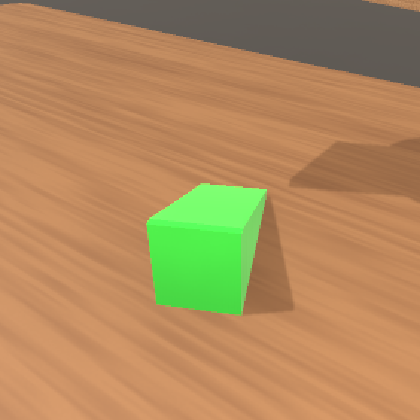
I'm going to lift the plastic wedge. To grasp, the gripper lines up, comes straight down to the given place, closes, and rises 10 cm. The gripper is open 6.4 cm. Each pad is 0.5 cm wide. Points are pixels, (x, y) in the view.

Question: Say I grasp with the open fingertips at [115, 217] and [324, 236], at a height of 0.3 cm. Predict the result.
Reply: It's held firmly, and lifts cleanly.
